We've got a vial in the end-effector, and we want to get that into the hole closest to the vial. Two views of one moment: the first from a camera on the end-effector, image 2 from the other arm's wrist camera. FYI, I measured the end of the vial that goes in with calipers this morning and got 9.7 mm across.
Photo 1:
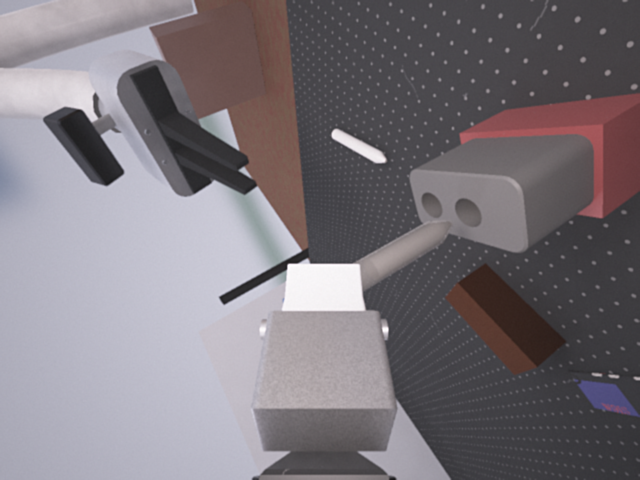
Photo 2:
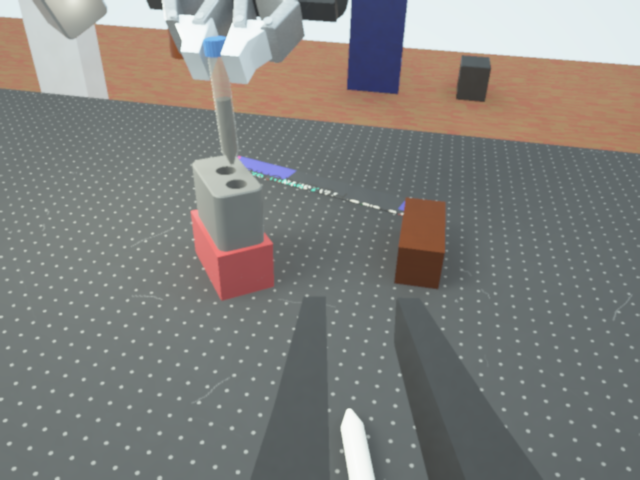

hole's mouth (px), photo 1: [467, 212]
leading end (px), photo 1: [450, 223]
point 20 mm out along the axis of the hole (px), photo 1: [427, 237]
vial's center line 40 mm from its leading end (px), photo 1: [367, 271]
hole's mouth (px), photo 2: [226, 170]
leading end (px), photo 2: [232, 164]
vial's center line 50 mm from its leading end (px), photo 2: [220, 77]
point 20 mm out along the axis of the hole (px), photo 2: [223, 138]
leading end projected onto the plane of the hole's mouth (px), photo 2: [232, 172]
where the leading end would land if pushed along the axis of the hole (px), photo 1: [460, 217]
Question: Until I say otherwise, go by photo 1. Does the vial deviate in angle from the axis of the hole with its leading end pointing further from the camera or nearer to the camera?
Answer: further
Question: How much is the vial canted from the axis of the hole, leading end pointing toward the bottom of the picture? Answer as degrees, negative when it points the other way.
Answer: 1
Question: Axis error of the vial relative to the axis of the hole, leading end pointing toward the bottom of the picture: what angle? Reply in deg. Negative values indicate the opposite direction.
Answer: 1
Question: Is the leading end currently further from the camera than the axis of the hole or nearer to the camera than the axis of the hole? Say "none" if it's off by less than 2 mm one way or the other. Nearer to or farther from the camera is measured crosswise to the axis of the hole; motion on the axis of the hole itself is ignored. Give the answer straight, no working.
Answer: further
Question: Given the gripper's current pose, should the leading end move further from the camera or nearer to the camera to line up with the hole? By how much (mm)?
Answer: nearer, 5 mm
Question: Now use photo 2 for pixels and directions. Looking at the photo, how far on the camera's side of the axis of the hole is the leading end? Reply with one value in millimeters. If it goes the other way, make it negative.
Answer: 3
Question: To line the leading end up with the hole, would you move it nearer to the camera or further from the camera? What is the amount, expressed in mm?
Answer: further, 3 mm
